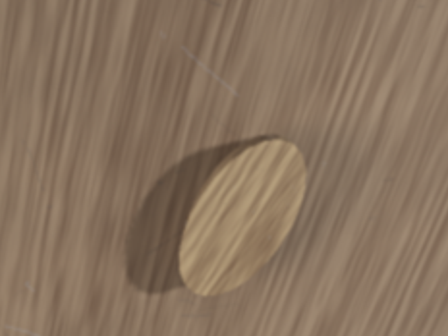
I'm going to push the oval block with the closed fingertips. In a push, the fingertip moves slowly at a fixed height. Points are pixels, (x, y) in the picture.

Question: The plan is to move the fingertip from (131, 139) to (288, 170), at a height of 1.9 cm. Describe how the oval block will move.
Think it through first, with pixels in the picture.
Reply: In the picture, it goes mostly right.
The center of mass is at (239, 214).
The push's line passes above the center of mass.
Pushing right, above the center of mass, turns it clockwise.
Answer: It slides, and turns clockwise by about 40° (seen from above).
